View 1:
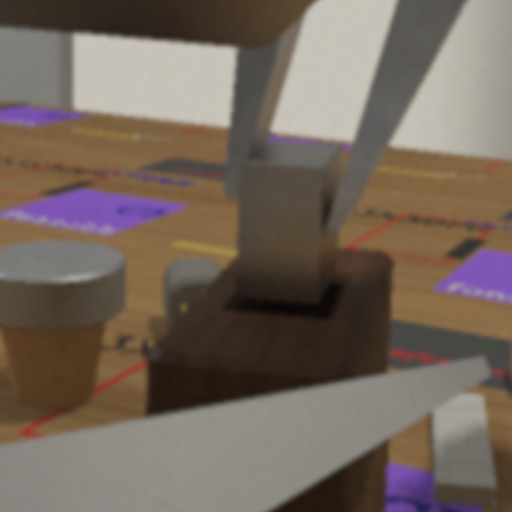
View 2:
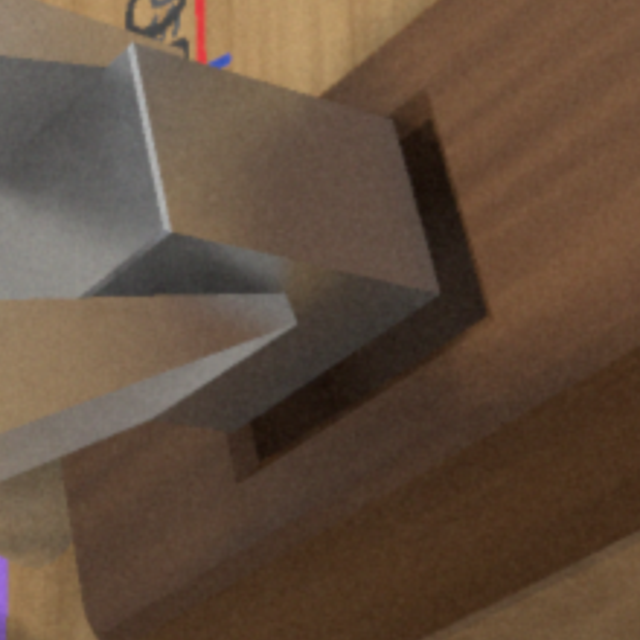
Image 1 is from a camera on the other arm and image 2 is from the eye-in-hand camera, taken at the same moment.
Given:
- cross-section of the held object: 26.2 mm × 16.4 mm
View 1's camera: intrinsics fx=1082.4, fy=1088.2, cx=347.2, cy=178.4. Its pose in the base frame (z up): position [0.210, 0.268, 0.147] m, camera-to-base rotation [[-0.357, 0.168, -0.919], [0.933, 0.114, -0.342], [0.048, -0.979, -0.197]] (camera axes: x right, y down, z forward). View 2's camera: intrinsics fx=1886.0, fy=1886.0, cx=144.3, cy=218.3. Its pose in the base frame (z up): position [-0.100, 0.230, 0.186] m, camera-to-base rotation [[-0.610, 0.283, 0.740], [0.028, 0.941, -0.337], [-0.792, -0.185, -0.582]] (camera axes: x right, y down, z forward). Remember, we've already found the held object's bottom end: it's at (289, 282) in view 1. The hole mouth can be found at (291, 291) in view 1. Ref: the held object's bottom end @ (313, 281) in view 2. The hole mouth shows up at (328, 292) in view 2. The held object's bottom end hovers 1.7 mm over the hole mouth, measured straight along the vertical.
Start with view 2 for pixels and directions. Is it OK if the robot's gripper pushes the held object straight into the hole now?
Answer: Yes. It's lined up and straight, so guide it straight in.
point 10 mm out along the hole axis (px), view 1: (293, 244)
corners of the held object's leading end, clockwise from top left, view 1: (264, 262), (337, 269), (317, 305), (235, 297)
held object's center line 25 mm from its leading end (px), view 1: (293, 164)
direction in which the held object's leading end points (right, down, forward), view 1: [-0.05, 0.98, 0.20]
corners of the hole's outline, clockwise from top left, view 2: (206, 274), (417, 112), (474, 312), (244, 461)
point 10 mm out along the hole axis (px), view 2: (238, 272)
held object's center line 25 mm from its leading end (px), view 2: (72, 227)
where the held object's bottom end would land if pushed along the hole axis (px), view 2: (328, 284)
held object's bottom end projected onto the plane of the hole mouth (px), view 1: (288, 290)
